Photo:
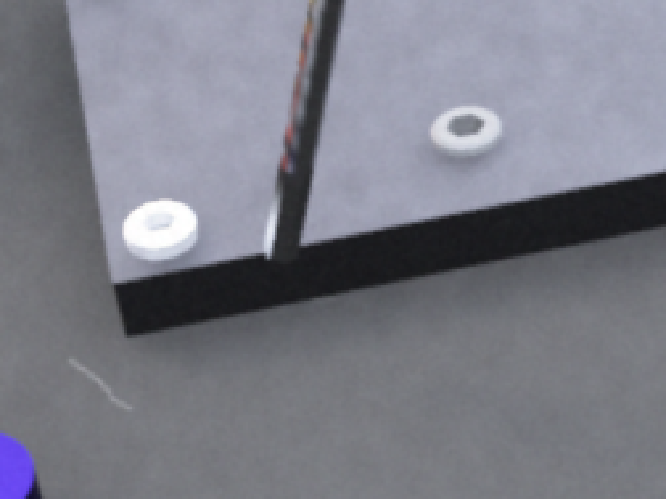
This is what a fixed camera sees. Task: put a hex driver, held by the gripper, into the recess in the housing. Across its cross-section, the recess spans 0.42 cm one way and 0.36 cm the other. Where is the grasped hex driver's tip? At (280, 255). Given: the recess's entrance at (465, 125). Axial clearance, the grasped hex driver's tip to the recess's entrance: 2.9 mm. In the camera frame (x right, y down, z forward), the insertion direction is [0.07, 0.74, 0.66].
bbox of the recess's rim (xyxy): [446, 113, 484, 137]
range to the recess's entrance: 32.3 cm
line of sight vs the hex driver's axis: 58 degrees
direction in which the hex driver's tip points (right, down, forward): [-0.23, 0.81, 0.53]
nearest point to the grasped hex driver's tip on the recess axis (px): (461, 101)
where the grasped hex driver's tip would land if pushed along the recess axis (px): (285, 279)

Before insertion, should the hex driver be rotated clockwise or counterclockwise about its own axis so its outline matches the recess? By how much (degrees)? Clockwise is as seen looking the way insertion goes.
Can't tell exactly from this view: probably between 8 degrees counterclockwise and 39 degrees counterclockwise. A closer look or another angle would help.

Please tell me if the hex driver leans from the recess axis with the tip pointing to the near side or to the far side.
near side

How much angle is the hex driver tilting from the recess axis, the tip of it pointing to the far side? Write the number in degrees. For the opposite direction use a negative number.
-5

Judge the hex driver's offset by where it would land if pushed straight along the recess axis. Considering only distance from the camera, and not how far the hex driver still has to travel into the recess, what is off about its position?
It is too close to the camera

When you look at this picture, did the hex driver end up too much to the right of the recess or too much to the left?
left

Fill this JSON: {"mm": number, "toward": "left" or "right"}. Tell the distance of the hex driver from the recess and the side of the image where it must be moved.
{"mm": 20, "toward": "right"}

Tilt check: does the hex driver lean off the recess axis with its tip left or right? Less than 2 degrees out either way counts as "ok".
left

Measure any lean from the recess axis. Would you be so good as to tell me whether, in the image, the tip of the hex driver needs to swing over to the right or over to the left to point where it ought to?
It needs to swing 18° over to the right.
